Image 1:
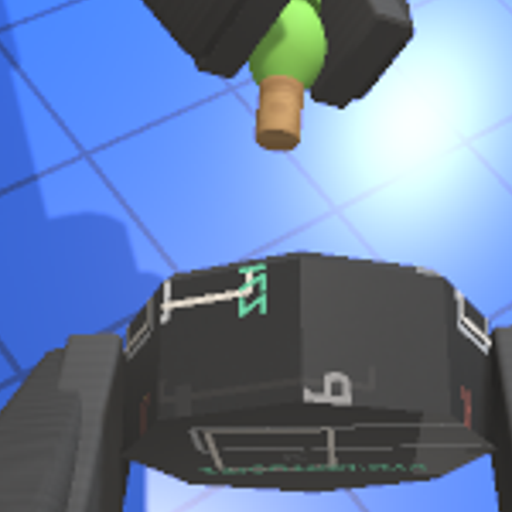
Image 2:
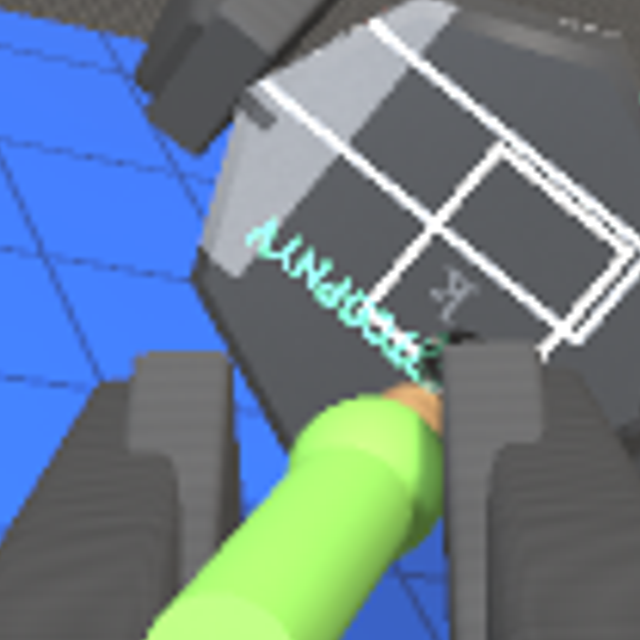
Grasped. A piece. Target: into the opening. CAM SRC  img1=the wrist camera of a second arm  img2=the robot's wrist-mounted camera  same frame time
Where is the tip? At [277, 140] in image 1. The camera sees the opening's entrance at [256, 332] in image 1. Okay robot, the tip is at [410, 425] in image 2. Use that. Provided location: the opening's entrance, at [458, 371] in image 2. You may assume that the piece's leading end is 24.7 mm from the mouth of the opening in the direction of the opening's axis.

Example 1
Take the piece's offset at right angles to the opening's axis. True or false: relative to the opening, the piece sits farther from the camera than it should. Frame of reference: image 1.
False
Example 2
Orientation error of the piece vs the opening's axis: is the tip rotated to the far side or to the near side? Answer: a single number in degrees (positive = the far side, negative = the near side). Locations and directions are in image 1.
-4
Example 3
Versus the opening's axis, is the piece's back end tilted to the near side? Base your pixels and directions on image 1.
No
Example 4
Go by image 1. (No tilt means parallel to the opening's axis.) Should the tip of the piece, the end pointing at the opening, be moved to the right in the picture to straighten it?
Yes
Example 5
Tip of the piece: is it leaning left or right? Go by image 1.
Left.
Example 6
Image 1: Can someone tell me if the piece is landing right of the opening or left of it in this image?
It's landing right of it.
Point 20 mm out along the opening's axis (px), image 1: [257, 177]
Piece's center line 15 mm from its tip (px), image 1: [286, 40]
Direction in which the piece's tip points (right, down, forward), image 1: [-0.07, 0.89, -0.45]
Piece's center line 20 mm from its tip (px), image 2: [346, 509]
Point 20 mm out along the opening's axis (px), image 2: [438, 437]
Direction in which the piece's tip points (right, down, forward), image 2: [0.22, -0.16, 0.96]
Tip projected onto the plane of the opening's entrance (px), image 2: [438, 345]
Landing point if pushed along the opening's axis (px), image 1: [277, 330]
